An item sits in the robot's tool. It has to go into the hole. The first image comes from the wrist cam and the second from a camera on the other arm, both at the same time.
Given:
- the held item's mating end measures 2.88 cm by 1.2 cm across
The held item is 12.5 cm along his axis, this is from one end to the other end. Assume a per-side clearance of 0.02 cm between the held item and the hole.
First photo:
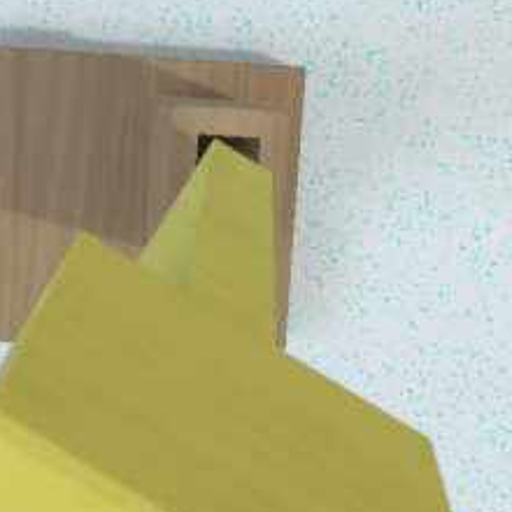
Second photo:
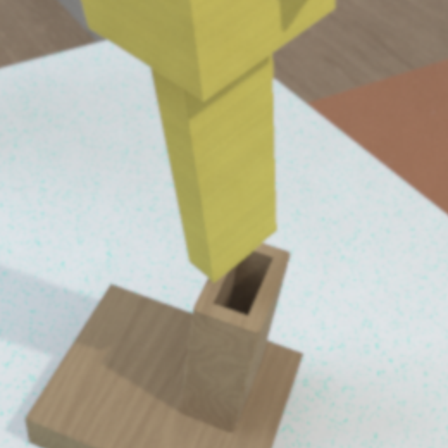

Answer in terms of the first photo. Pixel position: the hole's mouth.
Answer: [224, 209]
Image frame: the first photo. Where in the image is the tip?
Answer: [202, 219]
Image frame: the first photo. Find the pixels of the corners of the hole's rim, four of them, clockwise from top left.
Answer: [198, 133], [260, 137], [250, 284], [187, 280]
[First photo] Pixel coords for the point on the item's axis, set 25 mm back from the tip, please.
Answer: [193, 268]
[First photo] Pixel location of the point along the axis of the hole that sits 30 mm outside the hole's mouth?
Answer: [245, 234]
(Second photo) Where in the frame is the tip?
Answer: [233, 246]
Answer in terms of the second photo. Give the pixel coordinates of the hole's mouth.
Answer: [244, 279]
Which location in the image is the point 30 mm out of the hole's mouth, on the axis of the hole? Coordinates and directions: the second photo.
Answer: [257, 216]
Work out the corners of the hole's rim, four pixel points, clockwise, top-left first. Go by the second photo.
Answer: [240, 246], [273, 257], [248, 316], [212, 303]
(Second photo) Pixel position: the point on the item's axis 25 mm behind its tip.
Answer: [227, 196]
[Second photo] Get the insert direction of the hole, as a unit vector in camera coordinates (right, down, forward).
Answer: [-0.06, 0.69, 0.72]
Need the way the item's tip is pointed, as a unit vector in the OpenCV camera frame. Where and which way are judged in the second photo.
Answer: [0.14, 0.60, 0.79]
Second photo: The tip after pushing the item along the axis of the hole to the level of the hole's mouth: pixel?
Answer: [228, 274]
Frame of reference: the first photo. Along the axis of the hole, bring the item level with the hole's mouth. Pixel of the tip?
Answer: [195, 209]
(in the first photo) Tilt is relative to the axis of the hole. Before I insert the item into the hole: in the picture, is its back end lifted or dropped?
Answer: Dropped
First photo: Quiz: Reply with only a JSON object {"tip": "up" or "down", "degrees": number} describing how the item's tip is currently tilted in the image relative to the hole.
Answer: {"tip": "up", "degrees": 10}
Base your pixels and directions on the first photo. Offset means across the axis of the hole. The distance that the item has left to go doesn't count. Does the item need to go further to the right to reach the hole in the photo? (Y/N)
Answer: Y
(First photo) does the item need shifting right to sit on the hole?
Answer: yes
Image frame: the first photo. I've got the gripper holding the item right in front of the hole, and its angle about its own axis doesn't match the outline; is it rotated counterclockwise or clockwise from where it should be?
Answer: It's rotated 27° clockwise from where it should be.
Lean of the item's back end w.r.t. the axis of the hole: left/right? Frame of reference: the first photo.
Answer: Left
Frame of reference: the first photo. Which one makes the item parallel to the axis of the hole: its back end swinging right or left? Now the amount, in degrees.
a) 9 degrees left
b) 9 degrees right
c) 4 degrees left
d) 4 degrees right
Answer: b
